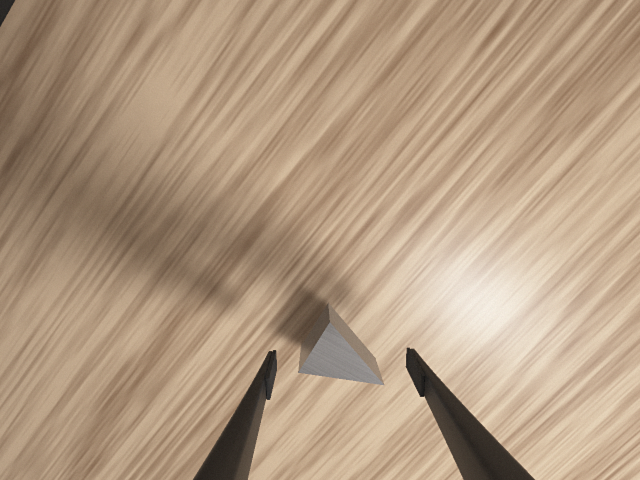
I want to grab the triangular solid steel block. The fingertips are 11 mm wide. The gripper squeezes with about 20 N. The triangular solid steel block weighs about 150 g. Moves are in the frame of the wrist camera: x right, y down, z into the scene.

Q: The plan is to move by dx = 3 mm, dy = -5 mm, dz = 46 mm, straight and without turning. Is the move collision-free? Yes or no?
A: No
